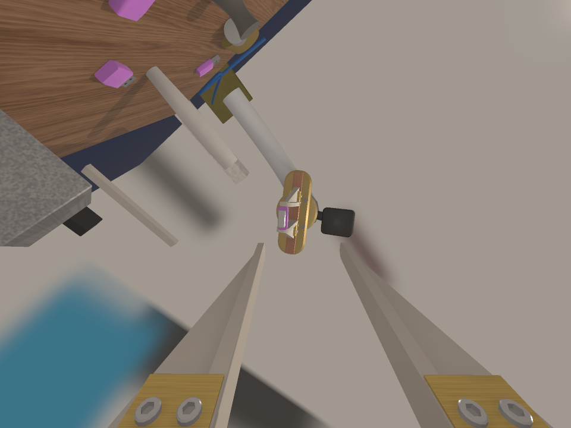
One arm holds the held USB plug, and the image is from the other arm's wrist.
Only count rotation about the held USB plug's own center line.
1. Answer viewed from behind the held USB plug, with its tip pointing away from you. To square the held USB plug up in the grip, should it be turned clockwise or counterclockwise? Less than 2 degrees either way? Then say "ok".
counterclockwise
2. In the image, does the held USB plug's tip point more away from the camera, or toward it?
toward
